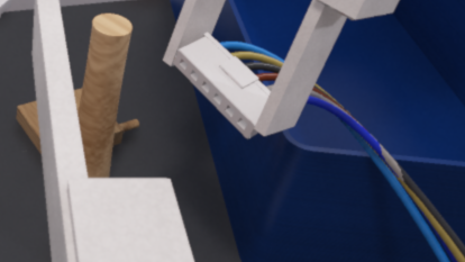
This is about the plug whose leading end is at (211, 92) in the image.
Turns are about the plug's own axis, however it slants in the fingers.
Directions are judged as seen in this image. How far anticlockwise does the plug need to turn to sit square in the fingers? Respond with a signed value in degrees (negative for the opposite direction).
13
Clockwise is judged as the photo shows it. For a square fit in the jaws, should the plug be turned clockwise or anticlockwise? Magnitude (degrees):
anticlockwise, 13 degrees
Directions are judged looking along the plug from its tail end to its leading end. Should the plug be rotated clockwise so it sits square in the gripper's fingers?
yes
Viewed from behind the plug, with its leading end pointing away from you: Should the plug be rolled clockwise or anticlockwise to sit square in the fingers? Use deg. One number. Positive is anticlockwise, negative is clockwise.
-13
